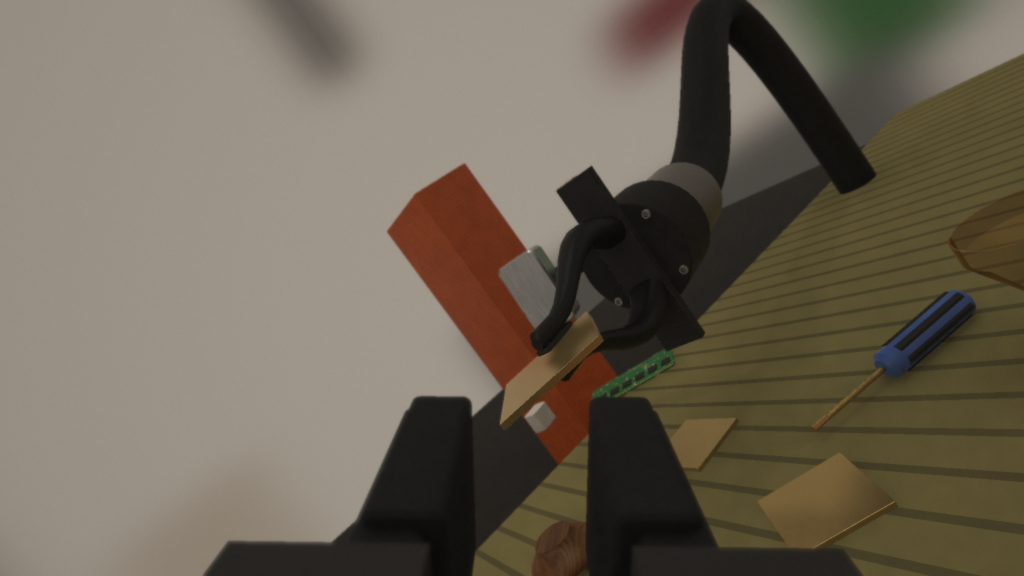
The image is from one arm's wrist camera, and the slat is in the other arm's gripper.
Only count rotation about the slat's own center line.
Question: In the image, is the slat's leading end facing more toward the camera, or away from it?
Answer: Toward

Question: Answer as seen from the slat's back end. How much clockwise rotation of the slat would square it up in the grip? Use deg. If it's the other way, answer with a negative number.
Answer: -8

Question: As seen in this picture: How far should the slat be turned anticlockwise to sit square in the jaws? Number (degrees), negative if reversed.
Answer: -8

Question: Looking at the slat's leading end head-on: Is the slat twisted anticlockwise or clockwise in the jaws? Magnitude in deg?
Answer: 8° anticlockwise
